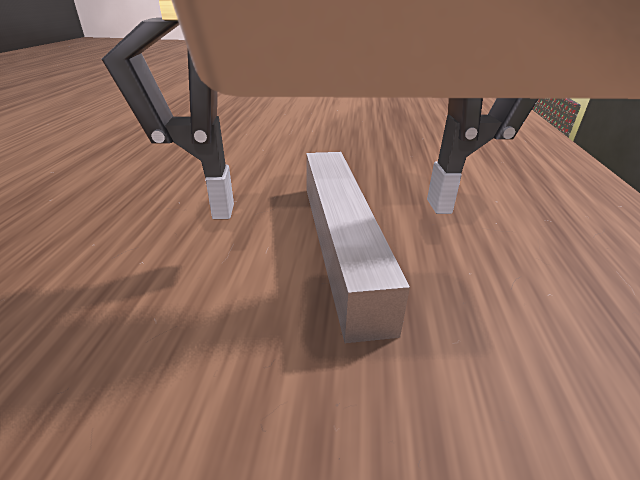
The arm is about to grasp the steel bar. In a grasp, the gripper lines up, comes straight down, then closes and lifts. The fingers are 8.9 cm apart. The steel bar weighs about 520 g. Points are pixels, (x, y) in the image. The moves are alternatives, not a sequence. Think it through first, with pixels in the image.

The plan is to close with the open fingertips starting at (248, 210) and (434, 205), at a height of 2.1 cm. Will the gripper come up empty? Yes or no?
Way in: clear.
The fingers overlap it by 0.4 cm from their tips.
Width at the pads: 2.1 cm
Once gripped, the pads press on it head-on.
Weight: about 520 g
Center of mass: (342, 224), 0.1 cm horizontally from the middle of where it's gripped
The pads can hold that.
Answer: No

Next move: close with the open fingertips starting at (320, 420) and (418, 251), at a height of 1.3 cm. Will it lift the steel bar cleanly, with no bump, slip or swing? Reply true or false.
Way in: clear.
The fingers overlap it by 1.2 cm from their tips.
They meet a corner or a slope.
That's too steep for friction to hold.
Answer: false

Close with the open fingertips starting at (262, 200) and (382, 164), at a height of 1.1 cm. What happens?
Way in: clear.
The fingers overlap it by 1.4 cm from their tips.
Width at the pads: 2.8 cm
Once gripped, the pads press on it about 10° from head-on.
Weight: about 520 g
Center of mass: (342, 224), 5.2 cm horizontally from the middle of where it's gripped
That's more twist than the pads can resist.
Answer: It swings in the fingers, since they grip too far from its center of mass.

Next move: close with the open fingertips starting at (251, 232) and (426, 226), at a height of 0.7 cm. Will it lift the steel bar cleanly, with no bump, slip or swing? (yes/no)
Way in: clear.
The fingers overlap it by 1.8 cm from their tips.
Width at the pads: 2.1 cm
Once gripped, the pads press on it head-on.
Weight: about 520 g
Center of mass: (342, 224), 0.4 cm horizontally from the middle of where it's gripped
The pads can hold that.
Answer: yes

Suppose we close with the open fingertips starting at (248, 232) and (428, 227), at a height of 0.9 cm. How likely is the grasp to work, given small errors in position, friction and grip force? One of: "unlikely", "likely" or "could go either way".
Way in: clear.
The fingers overlap it by 1.6 cm from their tips.
Width at the pads: 2.1 cm
Once gripped, the pads press on it head-on.
Weight: about 520 g
Center of mass: (342, 224), 0.1 cm horizontally from the middle of where it's gripped
The pads can hold that.
Answer: likely

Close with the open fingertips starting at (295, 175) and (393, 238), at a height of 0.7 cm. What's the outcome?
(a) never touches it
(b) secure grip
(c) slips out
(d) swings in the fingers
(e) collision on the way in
Way in: clear.
The fingers overlap it by 1.8 cm from their tips.
Width at the pads: 5.9 cm
Once gripped, the pads press on it about 15° from head-on.
Weight: about 520 g
Center of mass: (342, 224), 3.6 cm horizontally from the middle of where it's gripped
That's more twist than the pads can resist.
Answer: d

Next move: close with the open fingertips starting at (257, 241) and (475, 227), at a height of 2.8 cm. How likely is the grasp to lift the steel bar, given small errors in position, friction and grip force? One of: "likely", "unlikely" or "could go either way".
Way in: clear.
Between the pads: nothing. They close 0.3 cm short of it.
Answer: unlikely

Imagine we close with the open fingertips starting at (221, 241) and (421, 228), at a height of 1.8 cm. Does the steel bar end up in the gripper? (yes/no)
Way in: clear.
The fingers overlap it by 0.7 cm from their tips.
Width at the pads: 2.2 cm
Once gripped, the pads press on it about 5° from head-on.
Weight: about 520 g
Center of mass: (342, 224), 1.7 cm horizontally from the middle of where it's gripped
The pads can hold that.
Answer: yes
